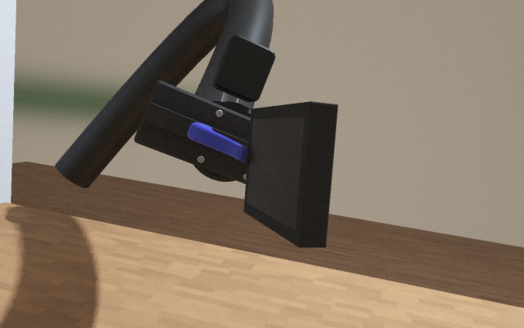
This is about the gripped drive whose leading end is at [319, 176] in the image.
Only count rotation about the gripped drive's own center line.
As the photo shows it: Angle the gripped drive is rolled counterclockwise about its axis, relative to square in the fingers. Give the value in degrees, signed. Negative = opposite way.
+17

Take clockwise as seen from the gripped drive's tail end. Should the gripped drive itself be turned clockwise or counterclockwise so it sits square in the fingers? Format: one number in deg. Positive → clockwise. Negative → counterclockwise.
-17
